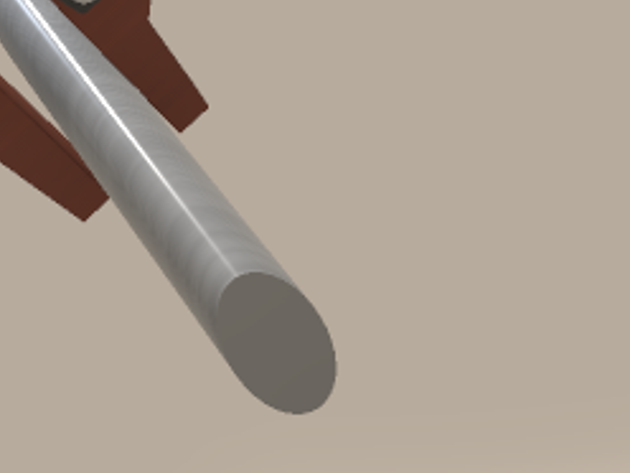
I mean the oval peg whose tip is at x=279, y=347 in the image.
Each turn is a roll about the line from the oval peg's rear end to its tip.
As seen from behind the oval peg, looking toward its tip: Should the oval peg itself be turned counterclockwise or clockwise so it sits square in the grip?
clockwise
